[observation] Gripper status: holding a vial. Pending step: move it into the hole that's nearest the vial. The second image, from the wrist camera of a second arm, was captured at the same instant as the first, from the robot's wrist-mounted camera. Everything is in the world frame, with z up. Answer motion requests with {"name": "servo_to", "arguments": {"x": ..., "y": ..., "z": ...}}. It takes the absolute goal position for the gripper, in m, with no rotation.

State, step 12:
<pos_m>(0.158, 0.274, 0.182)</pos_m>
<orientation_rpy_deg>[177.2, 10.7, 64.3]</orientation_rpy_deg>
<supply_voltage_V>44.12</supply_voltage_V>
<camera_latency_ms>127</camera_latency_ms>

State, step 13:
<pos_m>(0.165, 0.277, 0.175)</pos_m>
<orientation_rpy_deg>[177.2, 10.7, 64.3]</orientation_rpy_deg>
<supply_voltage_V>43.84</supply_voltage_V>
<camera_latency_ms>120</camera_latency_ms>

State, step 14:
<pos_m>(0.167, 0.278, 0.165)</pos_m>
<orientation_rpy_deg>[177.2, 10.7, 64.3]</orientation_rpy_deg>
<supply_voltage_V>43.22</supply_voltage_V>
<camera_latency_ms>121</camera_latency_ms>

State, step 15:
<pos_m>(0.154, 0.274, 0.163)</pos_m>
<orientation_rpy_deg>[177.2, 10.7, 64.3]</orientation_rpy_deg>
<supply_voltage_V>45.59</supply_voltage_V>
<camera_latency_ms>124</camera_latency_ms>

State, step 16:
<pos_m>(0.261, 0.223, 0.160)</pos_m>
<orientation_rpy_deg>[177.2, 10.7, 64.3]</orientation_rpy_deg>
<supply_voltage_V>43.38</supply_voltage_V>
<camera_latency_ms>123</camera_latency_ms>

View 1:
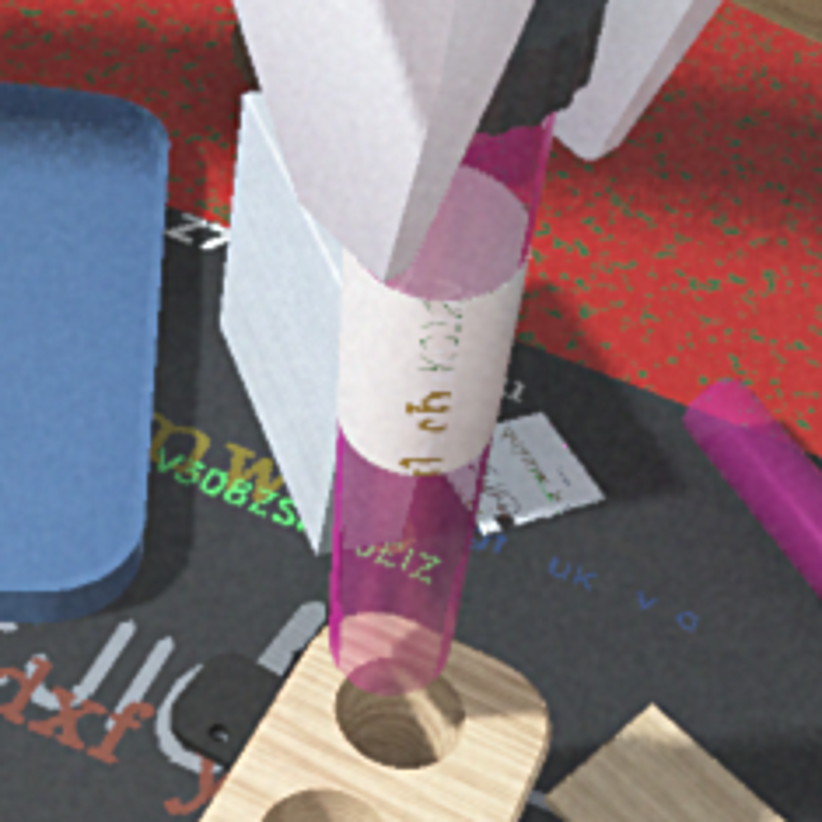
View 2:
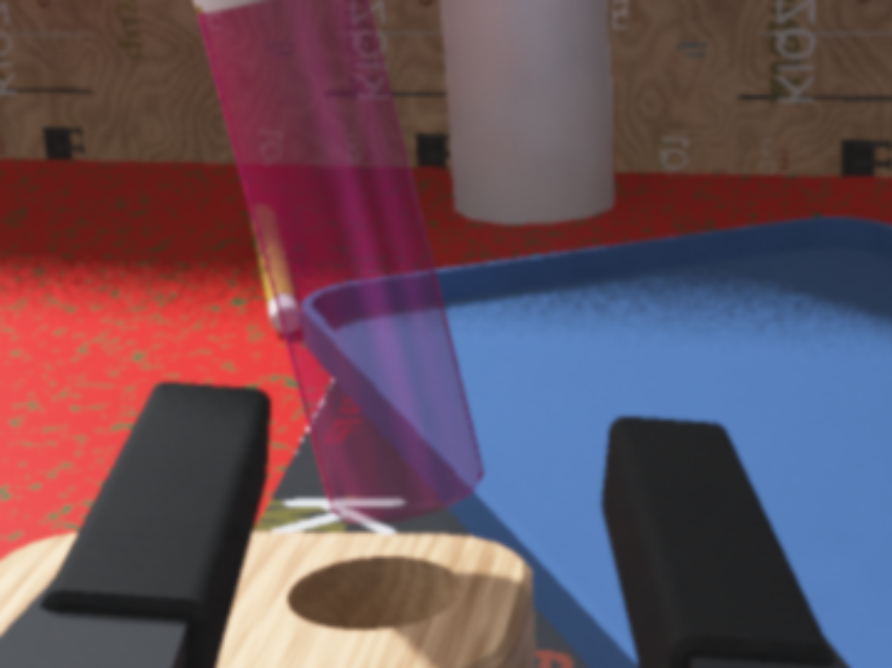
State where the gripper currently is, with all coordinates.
(0.261, 0.223, 0.160)

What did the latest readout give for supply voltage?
43.38 V

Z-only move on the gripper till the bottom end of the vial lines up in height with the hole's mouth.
{"name": "servo_to", "arguments": {"x": 0.261, "y": 0.223, "z": 0.151}}
